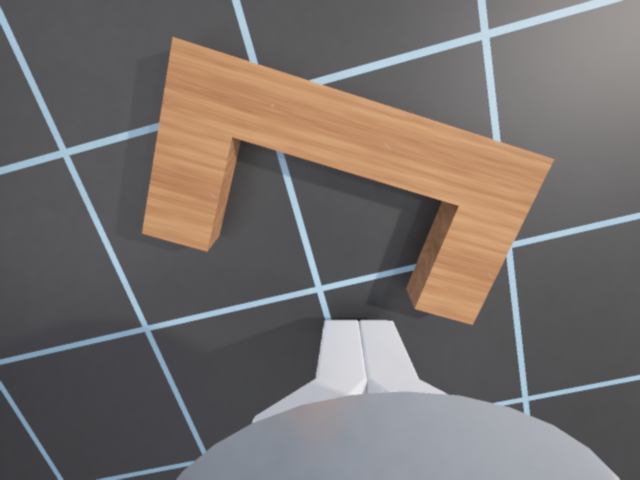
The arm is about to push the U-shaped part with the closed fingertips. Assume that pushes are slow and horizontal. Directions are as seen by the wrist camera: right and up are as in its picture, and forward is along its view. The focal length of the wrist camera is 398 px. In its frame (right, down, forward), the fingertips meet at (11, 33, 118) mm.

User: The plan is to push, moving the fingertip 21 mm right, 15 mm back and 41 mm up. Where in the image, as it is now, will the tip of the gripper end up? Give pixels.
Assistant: (444, 210)

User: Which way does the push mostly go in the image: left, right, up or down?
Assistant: up

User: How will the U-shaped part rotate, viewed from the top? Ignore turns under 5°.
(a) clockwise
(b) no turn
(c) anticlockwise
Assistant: c

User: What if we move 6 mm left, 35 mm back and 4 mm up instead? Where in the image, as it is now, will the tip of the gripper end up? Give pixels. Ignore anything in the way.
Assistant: (346, 379)
